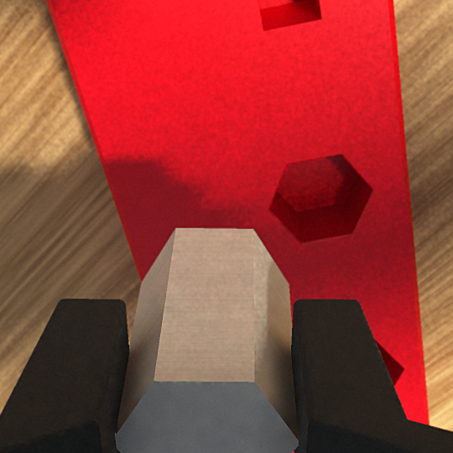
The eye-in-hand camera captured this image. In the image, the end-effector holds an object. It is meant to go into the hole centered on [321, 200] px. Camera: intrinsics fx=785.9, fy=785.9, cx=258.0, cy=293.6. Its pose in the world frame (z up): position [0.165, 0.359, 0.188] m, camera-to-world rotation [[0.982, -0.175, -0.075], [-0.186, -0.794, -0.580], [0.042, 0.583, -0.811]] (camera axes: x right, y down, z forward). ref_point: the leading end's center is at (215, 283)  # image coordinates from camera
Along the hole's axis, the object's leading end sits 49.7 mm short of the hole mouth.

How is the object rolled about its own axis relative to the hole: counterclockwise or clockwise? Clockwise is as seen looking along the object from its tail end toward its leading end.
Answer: Clockwise
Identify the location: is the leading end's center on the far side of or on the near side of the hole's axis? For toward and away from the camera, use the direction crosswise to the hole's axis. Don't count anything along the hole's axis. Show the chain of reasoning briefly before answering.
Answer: Leading end at (215, 283), hole at (321, 200)
Gap along the axis ≈ 49.7 mm
Pushed straight in, it lands at (216, 142)
Its miss has a component of 70.4 px to the near side
Scale that way ≈ 4.33 px/mm
Offset = 70.4 / 4.33 = 16.3 mm
Final answer: Near side
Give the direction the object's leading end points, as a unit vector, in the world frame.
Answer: [0.03, -0.01, -1.00]
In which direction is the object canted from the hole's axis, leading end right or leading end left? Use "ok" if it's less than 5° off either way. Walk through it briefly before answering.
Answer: Leading end at (215, 283)
30 mm back along its center line: (206, 426)
If it were straight, that would be at (214, 426)
The difference has a component of 7.8 px left
At about 8.32 px/mm, that's 7.8 / 8.32 = 0.9 mm
Its tail end leans asin(0.9 / 30) = 2° that way, so its leading end points right
Final answer: ok
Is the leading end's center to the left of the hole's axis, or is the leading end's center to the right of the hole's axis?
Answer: Left
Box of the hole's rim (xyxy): [271, 156, 370, 242]
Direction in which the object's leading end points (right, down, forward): [-0.01, -0.58, 0.81]
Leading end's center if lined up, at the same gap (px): (353, 350)
